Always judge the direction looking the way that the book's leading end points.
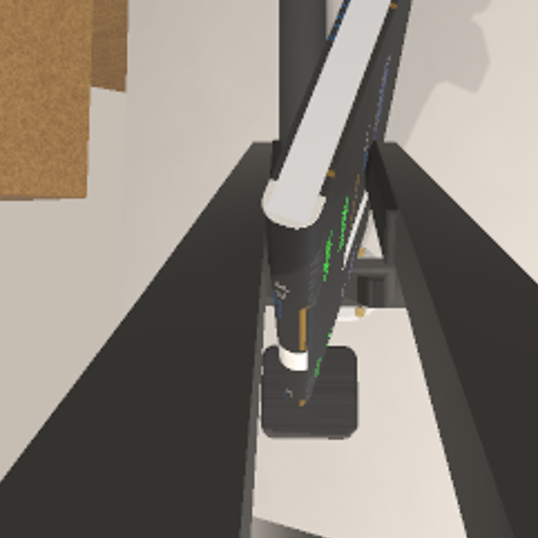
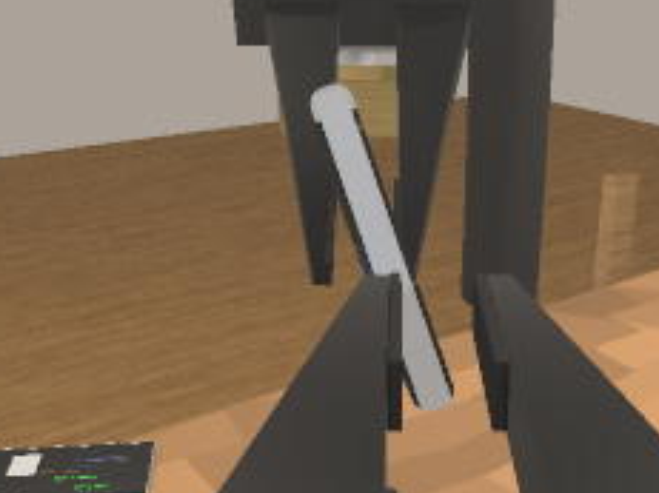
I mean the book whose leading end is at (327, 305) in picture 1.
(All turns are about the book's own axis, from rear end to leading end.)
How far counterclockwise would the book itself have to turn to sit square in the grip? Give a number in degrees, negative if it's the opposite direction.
20

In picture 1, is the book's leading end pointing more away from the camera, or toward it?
away

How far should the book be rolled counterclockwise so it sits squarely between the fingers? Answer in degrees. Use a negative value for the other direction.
20
